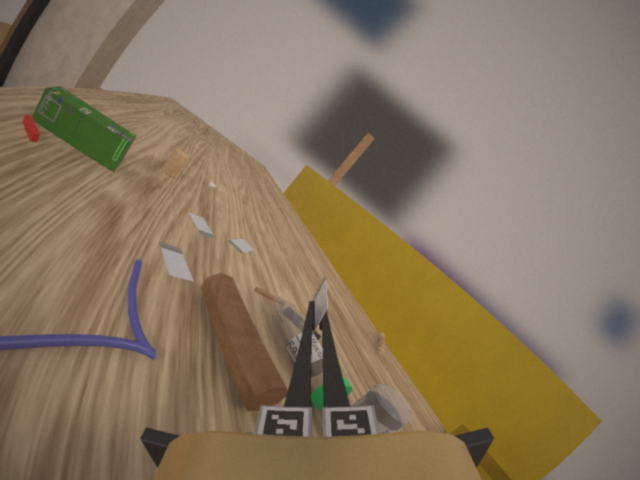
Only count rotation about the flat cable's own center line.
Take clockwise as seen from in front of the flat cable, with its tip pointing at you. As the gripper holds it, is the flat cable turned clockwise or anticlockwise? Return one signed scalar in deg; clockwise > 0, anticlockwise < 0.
-26
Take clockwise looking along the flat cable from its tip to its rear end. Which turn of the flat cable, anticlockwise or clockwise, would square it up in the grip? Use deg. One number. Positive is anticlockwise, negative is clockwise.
-26
